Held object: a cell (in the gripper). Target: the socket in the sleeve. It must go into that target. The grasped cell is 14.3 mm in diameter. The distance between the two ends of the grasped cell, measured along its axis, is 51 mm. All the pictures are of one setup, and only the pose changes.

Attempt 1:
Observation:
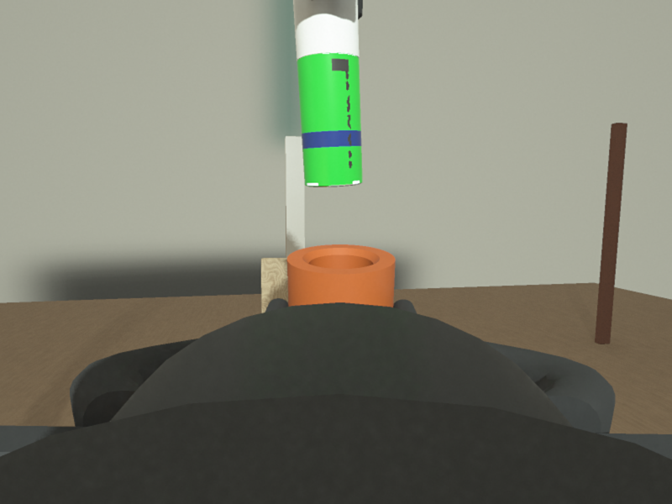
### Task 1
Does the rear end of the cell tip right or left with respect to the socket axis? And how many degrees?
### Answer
2.8 degrees left
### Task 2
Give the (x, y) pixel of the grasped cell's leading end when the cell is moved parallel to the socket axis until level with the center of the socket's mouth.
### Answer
(333, 257)

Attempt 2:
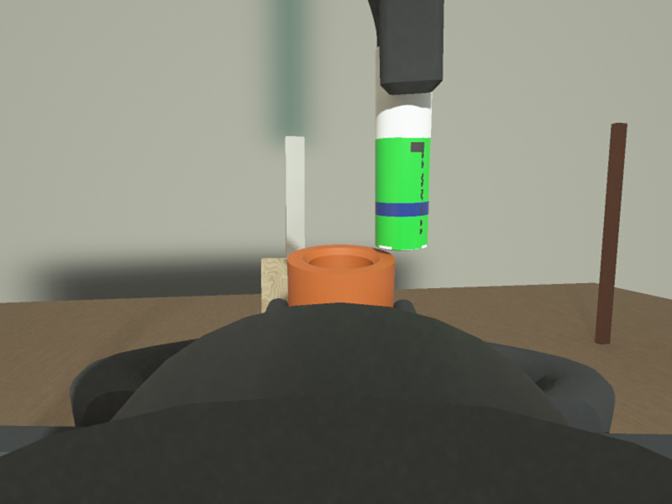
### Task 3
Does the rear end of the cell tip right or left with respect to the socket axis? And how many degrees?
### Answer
1.7 degrees left
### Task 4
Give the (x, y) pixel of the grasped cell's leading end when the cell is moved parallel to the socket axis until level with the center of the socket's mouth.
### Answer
(400, 251)
